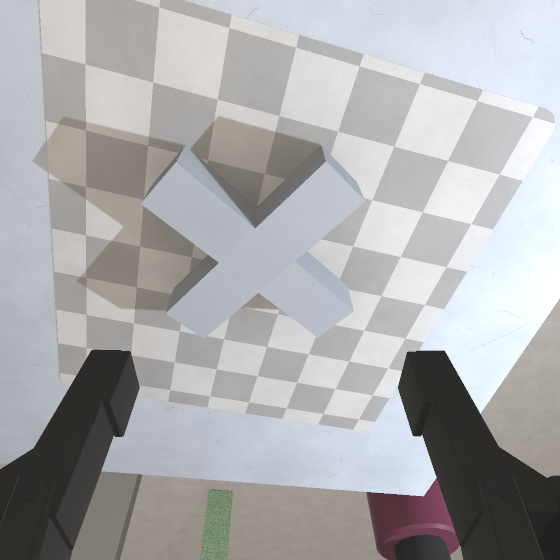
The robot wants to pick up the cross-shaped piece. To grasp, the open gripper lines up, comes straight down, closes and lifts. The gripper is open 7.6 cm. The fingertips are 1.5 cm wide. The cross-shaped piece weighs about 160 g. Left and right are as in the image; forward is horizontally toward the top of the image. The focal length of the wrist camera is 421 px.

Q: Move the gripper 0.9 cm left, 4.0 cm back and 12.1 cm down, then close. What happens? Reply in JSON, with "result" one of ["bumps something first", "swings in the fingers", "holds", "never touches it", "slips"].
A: {"result": "holds"}

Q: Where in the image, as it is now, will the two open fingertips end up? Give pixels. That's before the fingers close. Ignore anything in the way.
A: (189, 260) and (322, 261)

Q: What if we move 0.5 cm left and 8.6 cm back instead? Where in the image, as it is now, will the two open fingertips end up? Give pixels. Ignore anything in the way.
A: (165, 519) and (354, 518)

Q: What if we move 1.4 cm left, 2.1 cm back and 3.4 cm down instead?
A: (133, 342) and (333, 343)

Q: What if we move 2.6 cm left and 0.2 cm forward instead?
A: (40, 364) and (311, 364)

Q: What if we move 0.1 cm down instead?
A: (137, 365) and (400, 366)

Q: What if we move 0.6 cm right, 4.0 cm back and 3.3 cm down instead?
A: (192, 377) and (380, 377)

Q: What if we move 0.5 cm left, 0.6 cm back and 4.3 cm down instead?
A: (154, 293) and (356, 294)

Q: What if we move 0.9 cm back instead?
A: (141, 390) and (396, 390)
